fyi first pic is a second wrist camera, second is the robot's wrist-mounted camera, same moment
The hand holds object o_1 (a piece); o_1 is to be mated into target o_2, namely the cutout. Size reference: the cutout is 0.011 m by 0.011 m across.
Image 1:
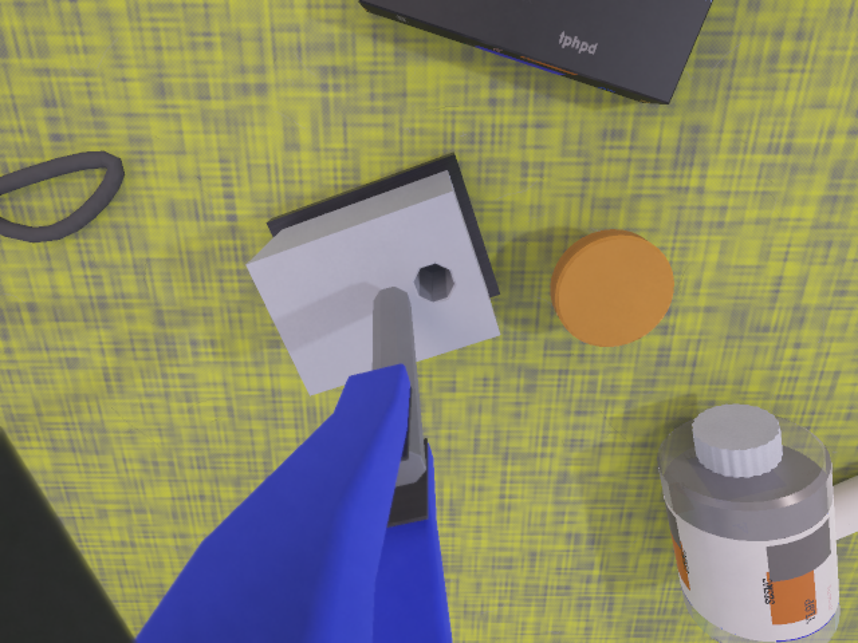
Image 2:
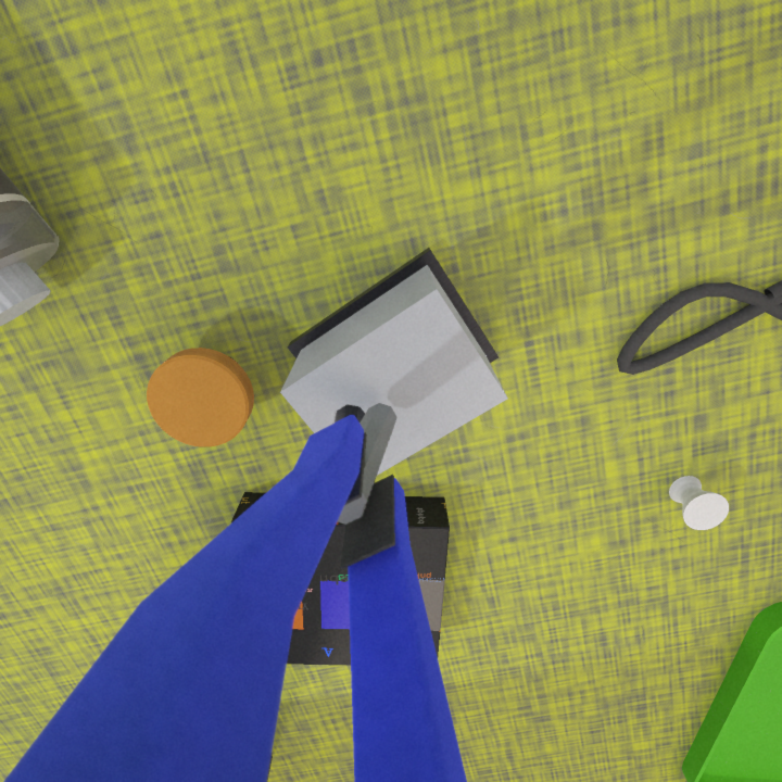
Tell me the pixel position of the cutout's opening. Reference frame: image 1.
[434, 283]
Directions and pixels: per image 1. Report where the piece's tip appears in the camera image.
[392, 302]
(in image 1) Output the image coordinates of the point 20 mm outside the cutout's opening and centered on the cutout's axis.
[434, 307]
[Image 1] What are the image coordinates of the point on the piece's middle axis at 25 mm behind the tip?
[394, 355]
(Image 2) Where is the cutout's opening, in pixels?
[350, 420]
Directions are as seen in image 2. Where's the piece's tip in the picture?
[381, 418]
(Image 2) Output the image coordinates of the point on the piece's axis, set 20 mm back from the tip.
[371, 438]
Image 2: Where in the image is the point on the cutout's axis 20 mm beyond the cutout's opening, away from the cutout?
[346, 449]
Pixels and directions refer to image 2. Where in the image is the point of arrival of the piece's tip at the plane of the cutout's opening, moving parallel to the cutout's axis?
[381, 406]
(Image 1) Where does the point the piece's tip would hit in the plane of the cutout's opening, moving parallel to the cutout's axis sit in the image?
[393, 291]
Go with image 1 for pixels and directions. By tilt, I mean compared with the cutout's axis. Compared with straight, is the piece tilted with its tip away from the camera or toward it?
It's tilted with its tip toward the camera.
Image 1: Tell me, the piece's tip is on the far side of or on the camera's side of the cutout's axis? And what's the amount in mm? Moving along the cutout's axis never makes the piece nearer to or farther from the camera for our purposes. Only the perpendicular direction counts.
3.4 mm to the far side
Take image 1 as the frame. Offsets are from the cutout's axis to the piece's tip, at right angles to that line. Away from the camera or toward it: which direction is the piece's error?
Away from the camera.
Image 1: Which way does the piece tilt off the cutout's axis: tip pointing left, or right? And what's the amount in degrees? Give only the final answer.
5 deg left
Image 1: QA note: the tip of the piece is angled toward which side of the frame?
Left
